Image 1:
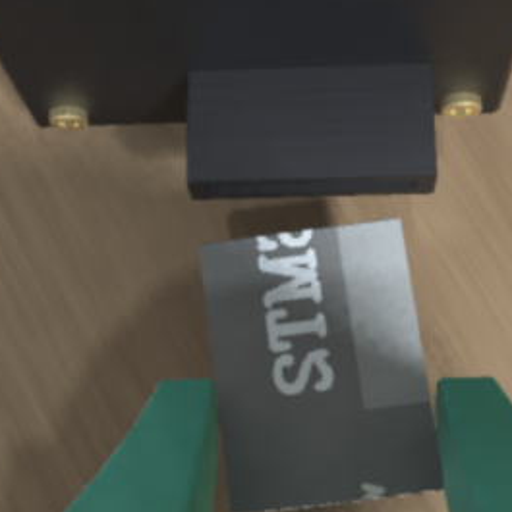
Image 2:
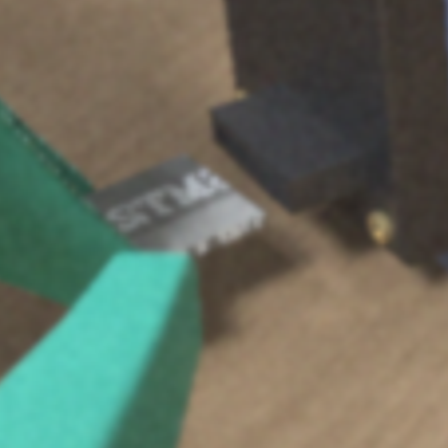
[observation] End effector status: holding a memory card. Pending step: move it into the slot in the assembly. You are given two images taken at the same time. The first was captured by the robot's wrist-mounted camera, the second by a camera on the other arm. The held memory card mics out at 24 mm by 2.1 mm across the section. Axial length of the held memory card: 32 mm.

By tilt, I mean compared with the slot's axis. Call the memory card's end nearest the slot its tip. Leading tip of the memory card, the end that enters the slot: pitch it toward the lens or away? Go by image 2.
Toward the lens
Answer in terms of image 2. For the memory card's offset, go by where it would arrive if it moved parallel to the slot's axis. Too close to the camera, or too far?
Too far.
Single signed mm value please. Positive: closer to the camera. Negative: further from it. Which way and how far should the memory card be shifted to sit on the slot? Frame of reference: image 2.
3.7
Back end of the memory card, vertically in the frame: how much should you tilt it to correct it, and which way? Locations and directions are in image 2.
4°, up
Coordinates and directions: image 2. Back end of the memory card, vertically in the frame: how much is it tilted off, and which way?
4°, down
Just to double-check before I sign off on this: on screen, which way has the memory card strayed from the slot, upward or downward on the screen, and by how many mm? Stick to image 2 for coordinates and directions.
Downward, 2.6 mm
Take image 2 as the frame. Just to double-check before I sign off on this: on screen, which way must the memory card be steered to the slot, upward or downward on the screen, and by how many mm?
Upward, 2.6 mm
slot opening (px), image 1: (311, 187)
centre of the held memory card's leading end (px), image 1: (298, 232)
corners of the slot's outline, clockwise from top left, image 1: (206, 187), (417, 181), (415, 188), (208, 193)
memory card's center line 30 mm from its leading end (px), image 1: (335, 485)
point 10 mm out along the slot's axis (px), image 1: (312, 269)
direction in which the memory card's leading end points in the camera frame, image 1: [-0.11, -0.95, 0.30]
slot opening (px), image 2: (248, 160)
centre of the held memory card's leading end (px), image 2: (223, 186)
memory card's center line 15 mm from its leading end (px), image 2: (144, 222)
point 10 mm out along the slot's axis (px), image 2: (192, 180)
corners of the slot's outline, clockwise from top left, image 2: (215, 123), (282, 186), (283, 199), (217, 136)
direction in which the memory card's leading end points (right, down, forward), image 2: [0.81, -0.34, 0.48]
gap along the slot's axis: 4.2 mm
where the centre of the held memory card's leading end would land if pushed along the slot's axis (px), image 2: (247, 178)
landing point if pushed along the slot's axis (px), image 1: (298, 199)
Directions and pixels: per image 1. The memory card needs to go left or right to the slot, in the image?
Right
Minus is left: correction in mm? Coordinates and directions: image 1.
1.6 mm
